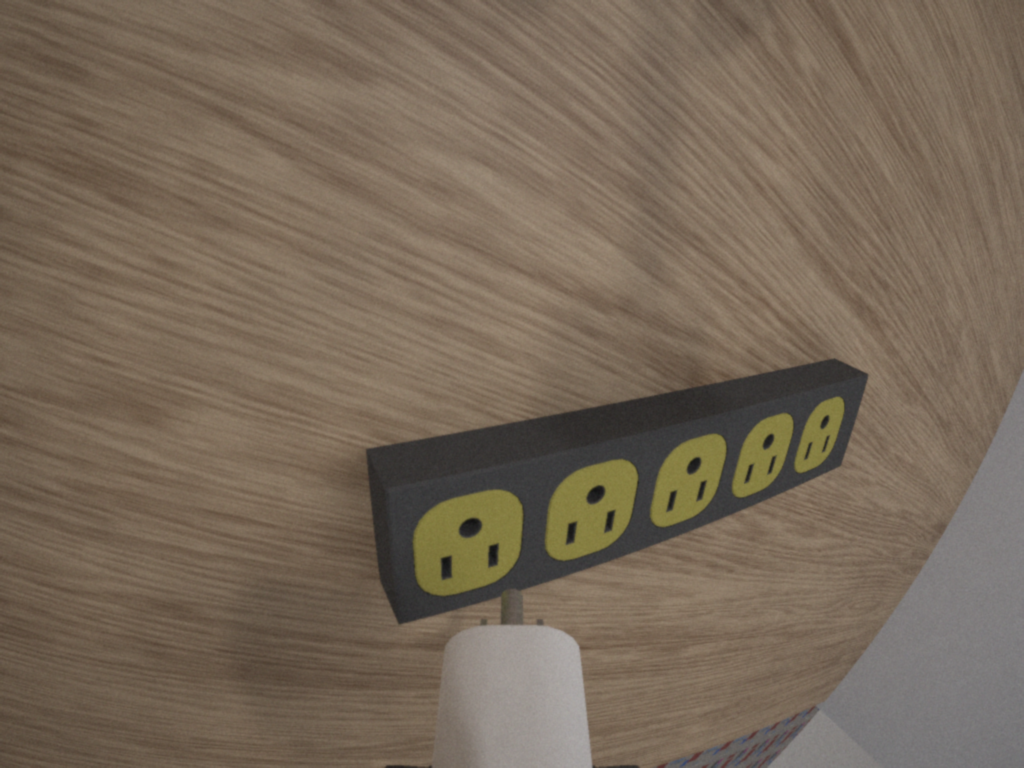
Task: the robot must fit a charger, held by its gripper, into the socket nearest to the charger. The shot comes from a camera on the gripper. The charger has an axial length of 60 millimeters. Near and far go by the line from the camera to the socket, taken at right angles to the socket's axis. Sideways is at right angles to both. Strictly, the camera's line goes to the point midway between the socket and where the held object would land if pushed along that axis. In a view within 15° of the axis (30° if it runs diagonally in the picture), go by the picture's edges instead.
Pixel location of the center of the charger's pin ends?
(511, 612)
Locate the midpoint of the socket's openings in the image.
(470, 546)
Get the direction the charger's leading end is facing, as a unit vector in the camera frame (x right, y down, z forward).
[0.00, -0.41, 0.91]
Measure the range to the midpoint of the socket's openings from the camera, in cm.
14.0 cm
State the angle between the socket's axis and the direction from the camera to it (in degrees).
45°
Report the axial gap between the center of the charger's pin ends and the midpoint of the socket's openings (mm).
20.1 mm
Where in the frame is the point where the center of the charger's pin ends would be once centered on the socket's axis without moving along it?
(505, 600)
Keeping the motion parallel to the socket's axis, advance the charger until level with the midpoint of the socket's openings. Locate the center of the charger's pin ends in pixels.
(476, 559)
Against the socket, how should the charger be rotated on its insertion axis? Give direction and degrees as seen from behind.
Clockwise 3°
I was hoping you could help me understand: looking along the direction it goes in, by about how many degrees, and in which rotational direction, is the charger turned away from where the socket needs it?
3° counterclockwise
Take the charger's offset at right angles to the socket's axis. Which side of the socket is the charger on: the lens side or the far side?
the far side
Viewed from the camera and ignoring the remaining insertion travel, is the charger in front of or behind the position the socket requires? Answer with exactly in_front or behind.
behind
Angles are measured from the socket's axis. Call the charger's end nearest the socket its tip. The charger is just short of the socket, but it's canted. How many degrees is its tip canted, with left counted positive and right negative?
-24°
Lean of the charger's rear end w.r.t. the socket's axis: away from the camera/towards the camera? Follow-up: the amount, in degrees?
towards, 11°
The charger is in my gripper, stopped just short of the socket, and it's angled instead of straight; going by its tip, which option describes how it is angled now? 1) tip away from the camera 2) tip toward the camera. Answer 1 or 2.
1
